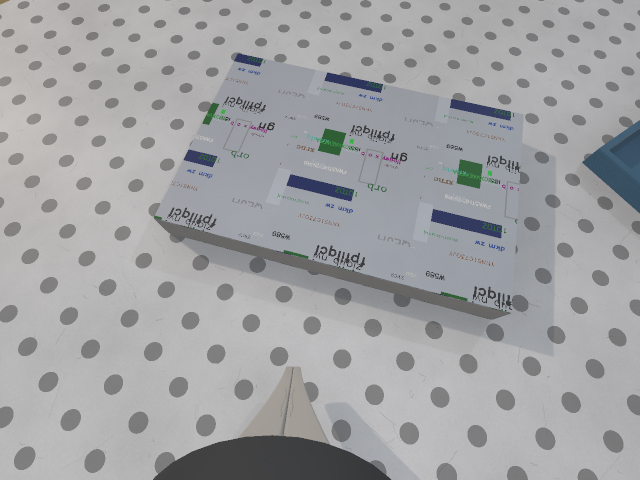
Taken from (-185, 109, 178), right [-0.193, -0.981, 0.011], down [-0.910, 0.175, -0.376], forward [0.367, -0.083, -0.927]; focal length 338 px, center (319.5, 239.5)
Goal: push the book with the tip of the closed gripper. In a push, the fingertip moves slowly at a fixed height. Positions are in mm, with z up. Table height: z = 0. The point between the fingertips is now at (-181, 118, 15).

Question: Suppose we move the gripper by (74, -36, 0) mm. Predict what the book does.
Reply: It slides along with almost no turn.

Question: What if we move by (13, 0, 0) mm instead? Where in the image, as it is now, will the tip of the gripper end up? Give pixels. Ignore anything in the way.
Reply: (288, 341)

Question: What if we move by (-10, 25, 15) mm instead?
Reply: (231, 410)
